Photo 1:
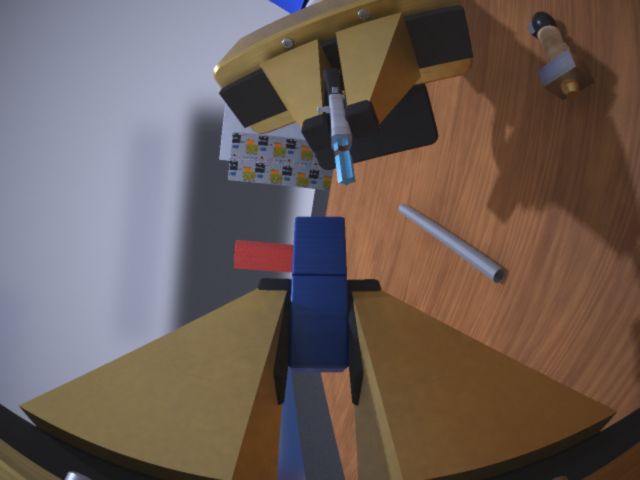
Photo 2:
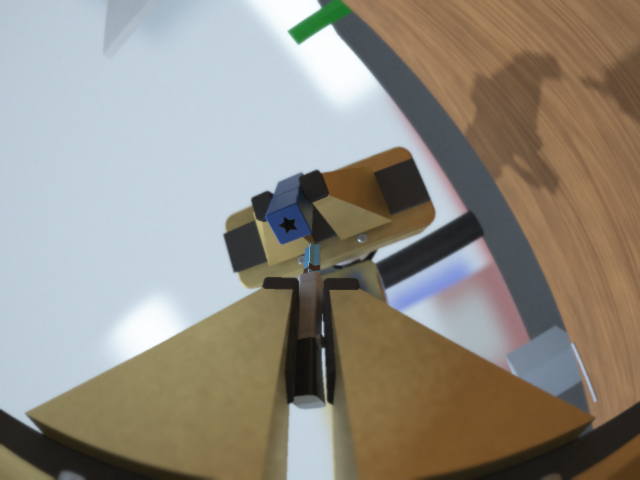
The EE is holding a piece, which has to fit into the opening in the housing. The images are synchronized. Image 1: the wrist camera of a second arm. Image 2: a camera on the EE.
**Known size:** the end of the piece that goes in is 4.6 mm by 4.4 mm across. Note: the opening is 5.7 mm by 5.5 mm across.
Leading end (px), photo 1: (347, 181)
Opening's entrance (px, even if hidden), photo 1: (319, 229)
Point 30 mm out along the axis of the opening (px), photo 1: (320, 145)
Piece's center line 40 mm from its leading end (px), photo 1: (333, 84)
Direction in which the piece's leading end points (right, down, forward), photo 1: [0.06, 0.92, -0.38]
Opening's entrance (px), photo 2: (288, 224)
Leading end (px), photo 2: (313, 248)
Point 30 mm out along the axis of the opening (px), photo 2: (277, 283)
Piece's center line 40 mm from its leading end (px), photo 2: (308, 379)
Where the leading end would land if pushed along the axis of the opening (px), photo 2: (314, 229)
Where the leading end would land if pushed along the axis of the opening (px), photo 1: (349, 219)
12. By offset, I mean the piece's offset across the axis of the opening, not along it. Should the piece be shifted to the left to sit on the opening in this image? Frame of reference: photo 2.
Yes
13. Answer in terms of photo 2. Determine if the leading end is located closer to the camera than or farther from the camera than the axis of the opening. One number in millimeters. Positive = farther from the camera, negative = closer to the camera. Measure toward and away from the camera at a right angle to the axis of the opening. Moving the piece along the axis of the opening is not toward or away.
0.5
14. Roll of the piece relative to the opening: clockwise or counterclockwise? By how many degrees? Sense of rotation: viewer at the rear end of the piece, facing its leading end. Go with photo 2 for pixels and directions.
Clockwise, 2°
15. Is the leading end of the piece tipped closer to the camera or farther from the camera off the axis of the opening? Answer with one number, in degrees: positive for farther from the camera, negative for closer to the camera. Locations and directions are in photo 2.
-8
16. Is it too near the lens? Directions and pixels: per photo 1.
Yes
